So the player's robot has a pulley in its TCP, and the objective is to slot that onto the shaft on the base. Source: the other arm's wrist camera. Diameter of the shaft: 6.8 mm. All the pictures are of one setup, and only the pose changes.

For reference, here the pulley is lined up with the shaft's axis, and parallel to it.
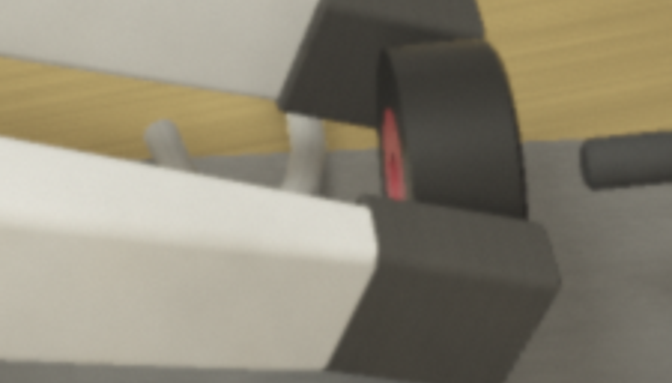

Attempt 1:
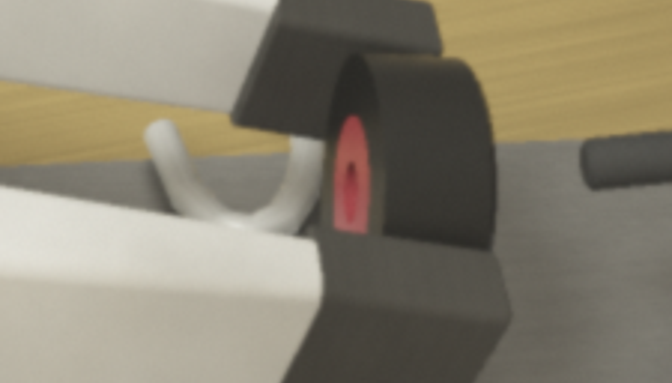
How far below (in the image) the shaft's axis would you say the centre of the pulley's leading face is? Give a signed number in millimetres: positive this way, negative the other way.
2.2
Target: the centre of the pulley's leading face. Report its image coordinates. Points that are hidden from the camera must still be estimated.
(457, 195)
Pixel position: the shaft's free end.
(584, 165)
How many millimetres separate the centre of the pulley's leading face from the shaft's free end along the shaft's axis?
16.9 mm

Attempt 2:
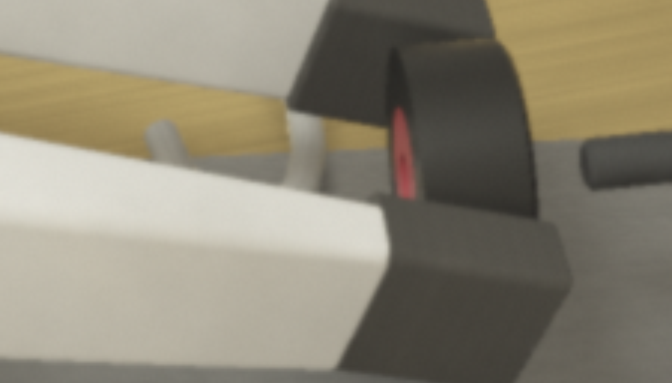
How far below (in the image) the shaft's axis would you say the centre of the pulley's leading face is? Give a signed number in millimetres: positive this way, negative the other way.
0.0
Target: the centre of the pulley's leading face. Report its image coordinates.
(511, 172)
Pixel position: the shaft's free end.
(584, 165)
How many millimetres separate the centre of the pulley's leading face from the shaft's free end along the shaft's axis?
9.4 mm

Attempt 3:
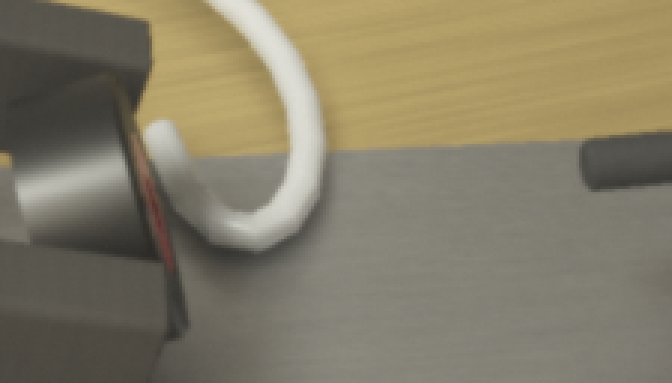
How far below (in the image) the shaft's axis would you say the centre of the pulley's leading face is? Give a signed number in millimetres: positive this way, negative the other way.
-0.4
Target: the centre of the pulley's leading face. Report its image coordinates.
(153, 202)
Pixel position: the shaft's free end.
(584, 165)
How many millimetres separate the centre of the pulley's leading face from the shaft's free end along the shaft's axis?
54.1 mm

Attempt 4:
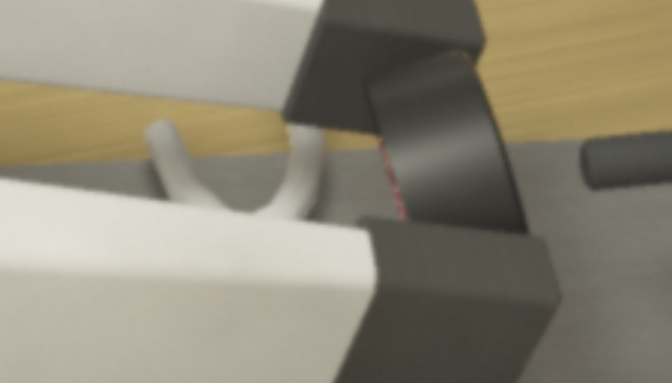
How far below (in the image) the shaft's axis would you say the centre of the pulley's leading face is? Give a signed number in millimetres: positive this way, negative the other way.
0.5
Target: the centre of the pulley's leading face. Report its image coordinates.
(502, 176)
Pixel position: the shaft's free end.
(584, 165)
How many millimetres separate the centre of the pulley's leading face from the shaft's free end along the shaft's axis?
10.3 mm

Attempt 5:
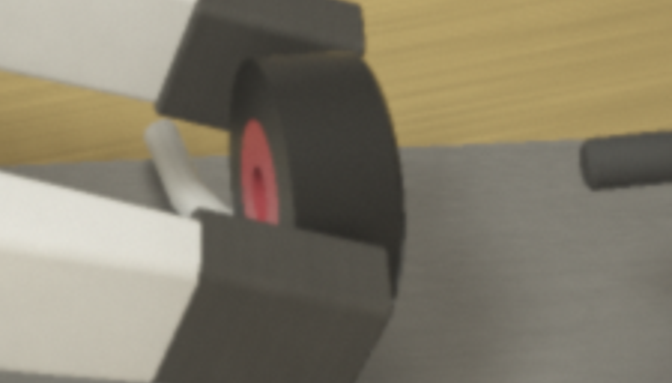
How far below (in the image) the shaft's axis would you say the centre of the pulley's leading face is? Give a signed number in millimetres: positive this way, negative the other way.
-0.1
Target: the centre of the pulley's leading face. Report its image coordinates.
(364, 185)
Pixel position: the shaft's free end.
(584, 165)
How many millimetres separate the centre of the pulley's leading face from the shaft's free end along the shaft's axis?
27.9 mm

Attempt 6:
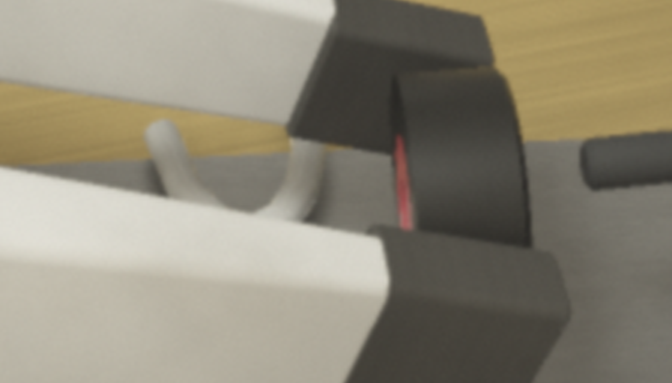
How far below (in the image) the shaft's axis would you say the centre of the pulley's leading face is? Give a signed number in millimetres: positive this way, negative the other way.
3.6
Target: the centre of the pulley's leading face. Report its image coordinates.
(510, 201)
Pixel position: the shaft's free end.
(584, 165)
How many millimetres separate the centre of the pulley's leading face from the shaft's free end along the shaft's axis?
9.7 mm

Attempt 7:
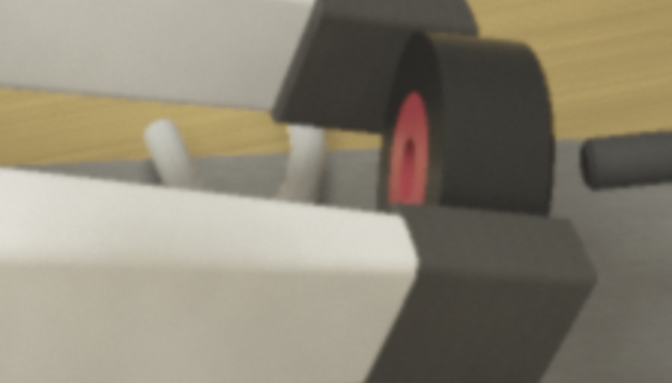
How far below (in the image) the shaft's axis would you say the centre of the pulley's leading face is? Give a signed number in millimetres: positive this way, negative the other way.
0.7
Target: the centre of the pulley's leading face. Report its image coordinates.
(513, 177)
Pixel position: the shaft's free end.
(584, 165)
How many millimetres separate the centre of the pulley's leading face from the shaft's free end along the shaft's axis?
9.7 mm
